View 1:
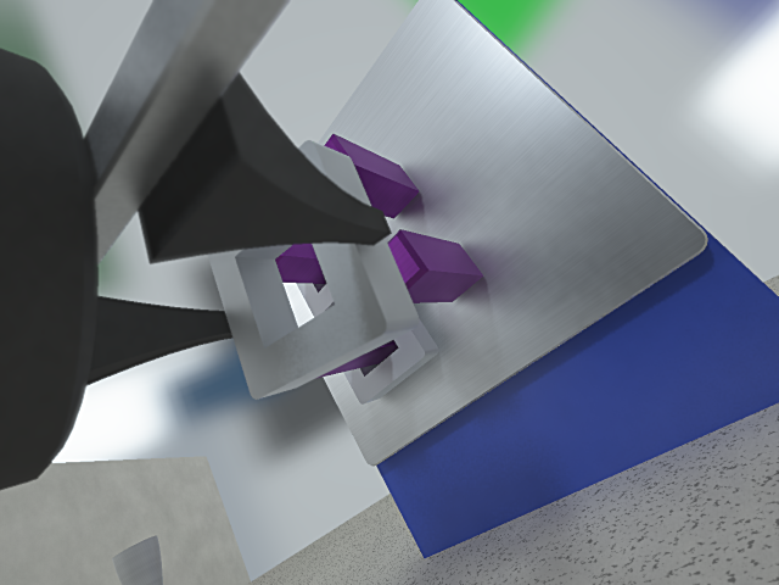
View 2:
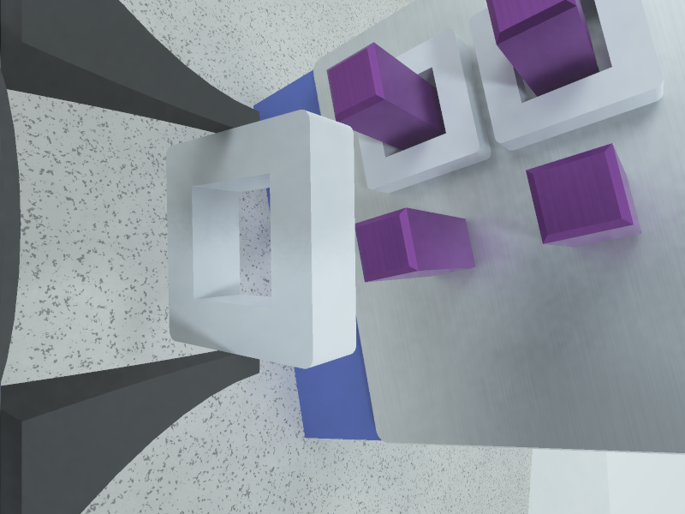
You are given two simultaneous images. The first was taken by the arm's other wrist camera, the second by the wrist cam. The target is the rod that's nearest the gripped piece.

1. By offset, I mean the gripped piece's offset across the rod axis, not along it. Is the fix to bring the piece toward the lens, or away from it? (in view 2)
Toward the lens, 7 mm.
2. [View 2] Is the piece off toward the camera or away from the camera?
away from the camera
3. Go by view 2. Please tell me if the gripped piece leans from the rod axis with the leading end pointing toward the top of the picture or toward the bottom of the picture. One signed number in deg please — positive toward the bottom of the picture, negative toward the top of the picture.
-1
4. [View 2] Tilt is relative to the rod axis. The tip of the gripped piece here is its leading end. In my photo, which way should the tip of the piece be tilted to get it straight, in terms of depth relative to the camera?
Away from the camera
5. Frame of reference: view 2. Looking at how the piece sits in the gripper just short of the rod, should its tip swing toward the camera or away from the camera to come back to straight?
Its tip should swing 2° away from the camera.
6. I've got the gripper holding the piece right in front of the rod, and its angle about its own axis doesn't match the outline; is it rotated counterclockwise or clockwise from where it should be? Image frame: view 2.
It's rotated 12° clockwise from where it should be.
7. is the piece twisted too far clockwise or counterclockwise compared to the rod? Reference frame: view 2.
clockwise
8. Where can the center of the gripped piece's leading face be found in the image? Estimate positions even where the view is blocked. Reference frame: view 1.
[318, 278]
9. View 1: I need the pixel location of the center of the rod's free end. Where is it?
[393, 266]
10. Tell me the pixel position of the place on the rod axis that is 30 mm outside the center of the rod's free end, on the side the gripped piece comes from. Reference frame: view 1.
[342, 261]
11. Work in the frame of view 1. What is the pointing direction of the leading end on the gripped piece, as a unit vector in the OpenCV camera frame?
[0.56, -0.02, 0.83]
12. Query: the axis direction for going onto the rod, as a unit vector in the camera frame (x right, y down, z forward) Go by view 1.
[0.59, 0.00, 0.81]
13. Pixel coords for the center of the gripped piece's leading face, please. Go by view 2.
[274, 242]
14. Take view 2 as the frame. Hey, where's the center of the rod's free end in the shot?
[381, 246]
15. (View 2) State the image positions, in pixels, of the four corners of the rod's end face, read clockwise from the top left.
[356, 227], [399, 214], [409, 266], [365, 275]
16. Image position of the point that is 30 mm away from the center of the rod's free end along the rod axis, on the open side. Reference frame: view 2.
[327, 244]
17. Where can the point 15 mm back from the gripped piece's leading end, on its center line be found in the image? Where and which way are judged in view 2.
[228, 242]
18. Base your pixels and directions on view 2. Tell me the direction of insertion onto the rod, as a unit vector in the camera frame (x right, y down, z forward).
[0.59, 0.00, 0.81]
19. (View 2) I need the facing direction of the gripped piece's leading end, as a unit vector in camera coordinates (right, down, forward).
[0.62, -0.02, 0.79]
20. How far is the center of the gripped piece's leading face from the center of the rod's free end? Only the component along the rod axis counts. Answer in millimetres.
44 mm
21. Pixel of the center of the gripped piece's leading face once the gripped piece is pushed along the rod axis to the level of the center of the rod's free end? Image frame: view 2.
[364, 245]
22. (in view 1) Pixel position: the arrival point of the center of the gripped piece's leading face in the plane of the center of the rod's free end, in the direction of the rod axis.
[399, 282]
